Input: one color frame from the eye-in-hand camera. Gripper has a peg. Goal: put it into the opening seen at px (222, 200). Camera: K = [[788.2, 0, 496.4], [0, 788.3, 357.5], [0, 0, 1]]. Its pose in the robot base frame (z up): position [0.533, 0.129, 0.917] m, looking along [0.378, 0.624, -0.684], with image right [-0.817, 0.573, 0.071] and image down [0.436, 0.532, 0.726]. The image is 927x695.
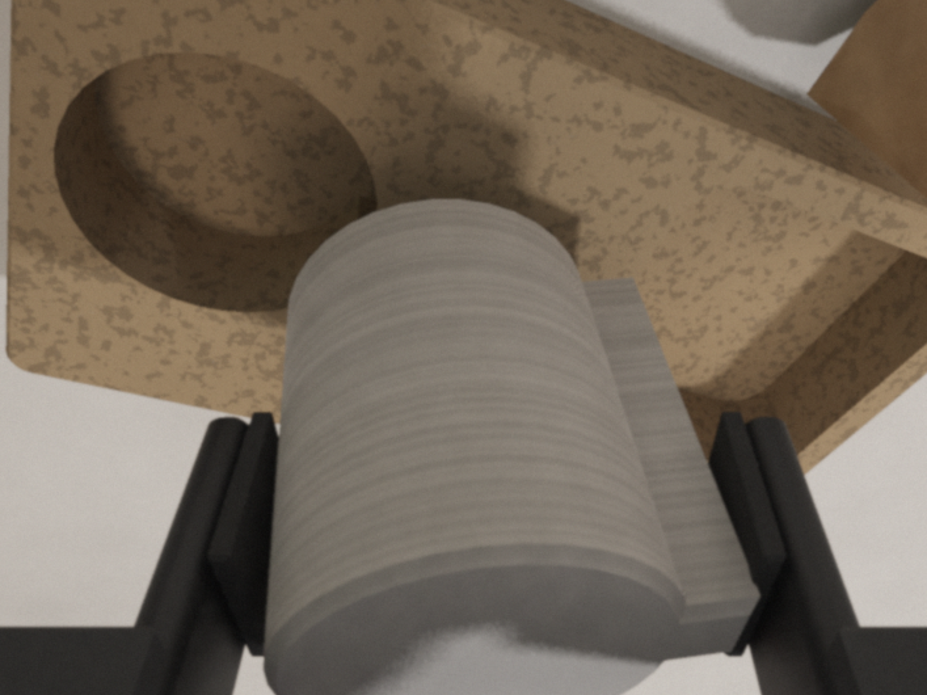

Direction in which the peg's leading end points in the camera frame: [-0.14, -0.71, 0.69]
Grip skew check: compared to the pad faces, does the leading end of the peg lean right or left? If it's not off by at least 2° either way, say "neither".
Left
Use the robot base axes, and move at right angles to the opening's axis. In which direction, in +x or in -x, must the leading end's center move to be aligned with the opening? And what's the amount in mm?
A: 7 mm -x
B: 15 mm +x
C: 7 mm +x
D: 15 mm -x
B
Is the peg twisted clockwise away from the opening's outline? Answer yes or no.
No
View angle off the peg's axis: 43°
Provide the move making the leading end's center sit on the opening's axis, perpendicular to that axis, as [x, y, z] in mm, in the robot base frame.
[14.9, -27.6, 0.0]
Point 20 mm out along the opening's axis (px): x=193, y=301
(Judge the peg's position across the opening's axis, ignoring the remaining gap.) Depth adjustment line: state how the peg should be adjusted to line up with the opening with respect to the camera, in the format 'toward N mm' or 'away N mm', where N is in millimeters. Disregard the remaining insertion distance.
toward 7 mm
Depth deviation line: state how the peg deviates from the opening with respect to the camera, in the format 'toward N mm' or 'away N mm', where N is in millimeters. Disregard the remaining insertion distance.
away 7 mm
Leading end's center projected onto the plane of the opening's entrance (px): x=437, y=270
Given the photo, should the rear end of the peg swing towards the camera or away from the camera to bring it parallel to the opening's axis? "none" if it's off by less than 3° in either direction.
none
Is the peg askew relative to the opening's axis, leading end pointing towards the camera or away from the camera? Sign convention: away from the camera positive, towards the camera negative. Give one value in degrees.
2
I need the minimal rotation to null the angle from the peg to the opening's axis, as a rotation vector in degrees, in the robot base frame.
[2, 4, 0]
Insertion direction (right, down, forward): [-0.07, -0.73, 0.68]
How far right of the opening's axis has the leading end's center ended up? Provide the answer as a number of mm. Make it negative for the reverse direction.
31
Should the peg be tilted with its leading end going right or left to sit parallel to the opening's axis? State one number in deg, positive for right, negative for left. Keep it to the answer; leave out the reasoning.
3
